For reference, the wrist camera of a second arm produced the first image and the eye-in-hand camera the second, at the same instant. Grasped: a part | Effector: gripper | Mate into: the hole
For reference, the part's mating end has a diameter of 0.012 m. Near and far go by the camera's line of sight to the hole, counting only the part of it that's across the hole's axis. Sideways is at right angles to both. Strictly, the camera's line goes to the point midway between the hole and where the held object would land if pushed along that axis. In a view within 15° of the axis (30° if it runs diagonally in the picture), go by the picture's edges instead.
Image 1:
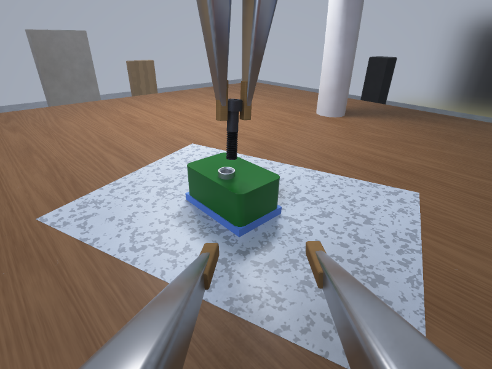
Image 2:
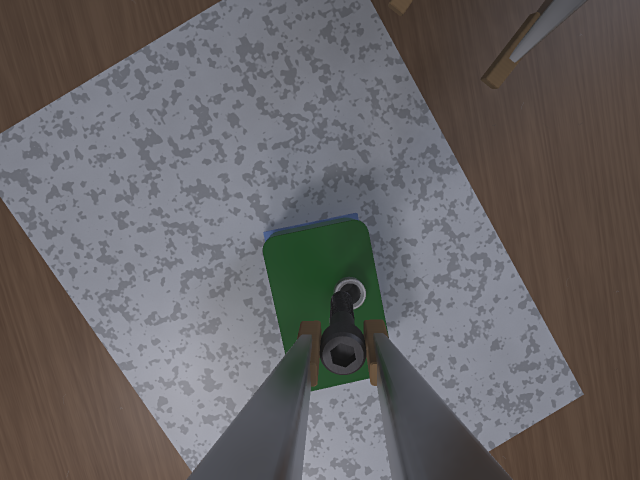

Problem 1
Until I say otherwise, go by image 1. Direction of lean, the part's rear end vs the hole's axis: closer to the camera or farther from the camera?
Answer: Farther

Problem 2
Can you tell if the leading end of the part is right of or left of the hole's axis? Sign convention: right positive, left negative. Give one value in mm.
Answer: 5.4

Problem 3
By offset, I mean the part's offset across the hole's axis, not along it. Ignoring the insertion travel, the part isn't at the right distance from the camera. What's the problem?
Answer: It's too far from the camera.

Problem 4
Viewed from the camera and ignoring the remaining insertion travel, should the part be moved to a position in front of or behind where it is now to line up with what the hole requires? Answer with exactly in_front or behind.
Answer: in_front
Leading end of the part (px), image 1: (231, 158)
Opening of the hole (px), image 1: (226, 170)
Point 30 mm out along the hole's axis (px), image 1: (226, 143)
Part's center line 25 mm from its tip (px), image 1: (232, 134)
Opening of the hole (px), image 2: (350, 294)
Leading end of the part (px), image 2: (341, 300)
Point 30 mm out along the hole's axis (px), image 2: (358, 308)
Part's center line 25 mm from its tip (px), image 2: (342, 319)
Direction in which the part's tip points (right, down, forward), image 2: [0.04, -0.21, 0.98]
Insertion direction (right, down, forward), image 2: [-0.06, -0.10, 0.99]
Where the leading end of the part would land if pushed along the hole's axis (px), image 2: (339, 295)
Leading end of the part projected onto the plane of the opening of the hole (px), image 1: (231, 168)

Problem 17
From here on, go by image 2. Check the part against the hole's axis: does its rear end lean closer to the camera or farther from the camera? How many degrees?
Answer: 3° farther

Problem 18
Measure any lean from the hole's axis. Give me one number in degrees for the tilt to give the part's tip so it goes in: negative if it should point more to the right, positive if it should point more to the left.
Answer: +8°

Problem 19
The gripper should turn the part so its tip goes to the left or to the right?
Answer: So the tip goes to the left.
